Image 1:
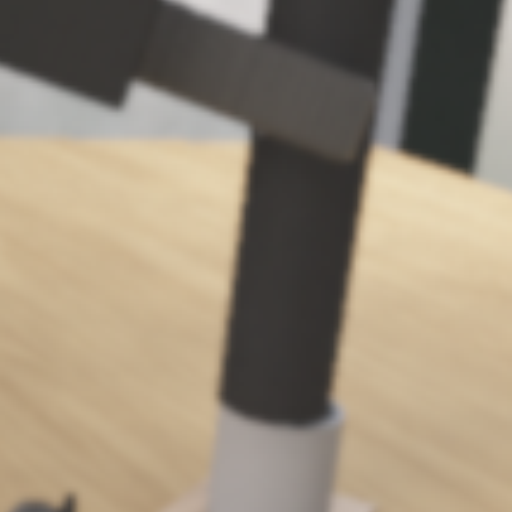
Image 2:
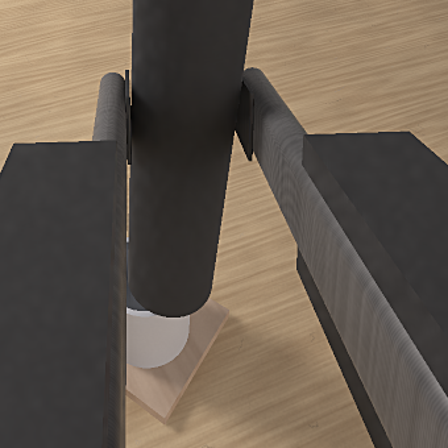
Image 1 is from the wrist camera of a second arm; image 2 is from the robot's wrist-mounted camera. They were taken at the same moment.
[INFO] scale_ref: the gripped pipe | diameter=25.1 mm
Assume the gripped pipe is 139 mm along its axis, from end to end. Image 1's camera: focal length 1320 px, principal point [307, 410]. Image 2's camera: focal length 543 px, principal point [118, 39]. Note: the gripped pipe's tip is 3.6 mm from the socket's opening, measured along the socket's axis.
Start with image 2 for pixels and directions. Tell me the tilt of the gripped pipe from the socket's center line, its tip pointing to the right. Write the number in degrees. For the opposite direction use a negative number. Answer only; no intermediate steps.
-3

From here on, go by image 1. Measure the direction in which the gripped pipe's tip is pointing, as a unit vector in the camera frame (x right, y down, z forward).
[-0.14, 0.91, 0.38]

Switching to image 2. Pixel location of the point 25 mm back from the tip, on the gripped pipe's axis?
[174, 219]

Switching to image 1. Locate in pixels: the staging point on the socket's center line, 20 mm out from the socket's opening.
[294, 319]

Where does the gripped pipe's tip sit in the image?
[273, 401]

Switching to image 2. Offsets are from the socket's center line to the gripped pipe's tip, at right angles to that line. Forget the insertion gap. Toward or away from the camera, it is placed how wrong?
Too much toward the camera

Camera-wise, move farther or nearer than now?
Farther

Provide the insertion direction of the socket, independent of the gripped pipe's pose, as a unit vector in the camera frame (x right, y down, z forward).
[0.05, 0.86, 0.51]

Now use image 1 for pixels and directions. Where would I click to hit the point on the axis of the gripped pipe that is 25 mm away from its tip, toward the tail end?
[289, 291]

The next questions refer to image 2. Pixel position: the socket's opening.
[144, 272]

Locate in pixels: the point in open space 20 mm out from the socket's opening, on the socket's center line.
[142, 228]

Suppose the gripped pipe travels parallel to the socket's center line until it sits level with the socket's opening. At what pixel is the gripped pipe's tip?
[169, 285]

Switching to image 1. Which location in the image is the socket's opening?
[282, 404]

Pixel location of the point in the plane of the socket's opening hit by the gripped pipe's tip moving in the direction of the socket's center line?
[271, 416]

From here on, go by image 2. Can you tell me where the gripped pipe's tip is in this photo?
[169, 277]

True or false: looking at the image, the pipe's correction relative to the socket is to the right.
False

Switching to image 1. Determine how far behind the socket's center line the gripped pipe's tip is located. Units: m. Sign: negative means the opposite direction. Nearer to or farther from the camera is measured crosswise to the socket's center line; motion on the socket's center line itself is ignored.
-0.0085

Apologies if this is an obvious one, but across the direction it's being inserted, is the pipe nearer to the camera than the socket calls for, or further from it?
nearer
